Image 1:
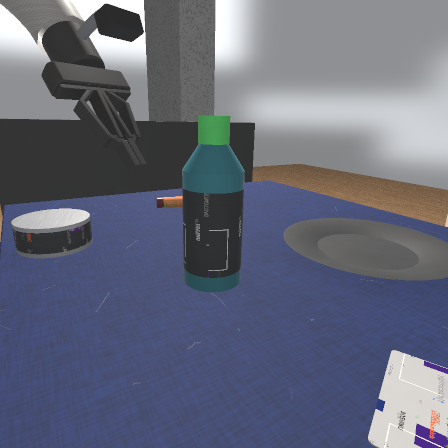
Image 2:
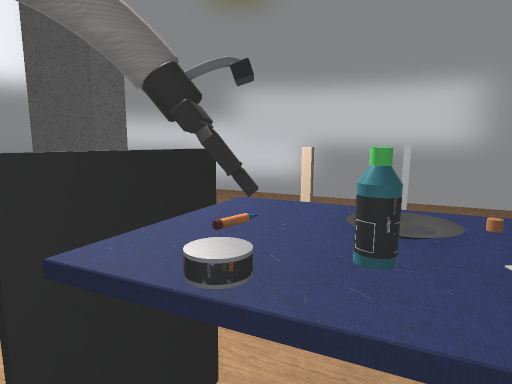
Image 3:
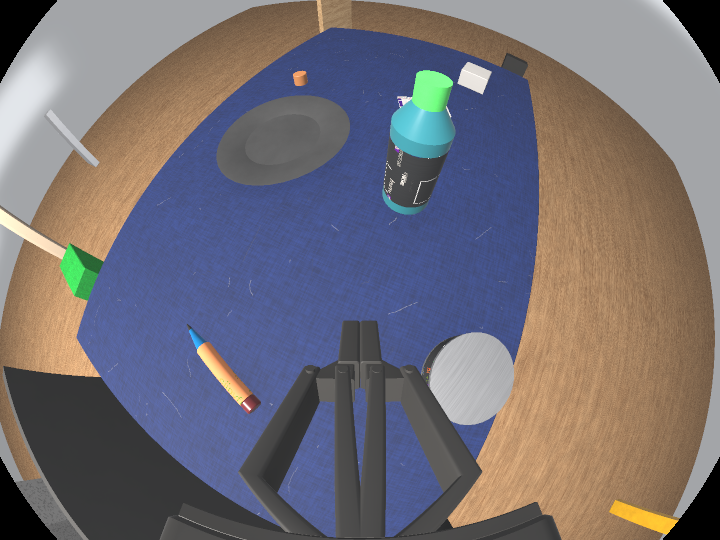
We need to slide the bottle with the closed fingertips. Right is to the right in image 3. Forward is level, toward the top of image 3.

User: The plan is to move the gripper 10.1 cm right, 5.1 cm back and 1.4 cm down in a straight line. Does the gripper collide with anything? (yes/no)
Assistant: no
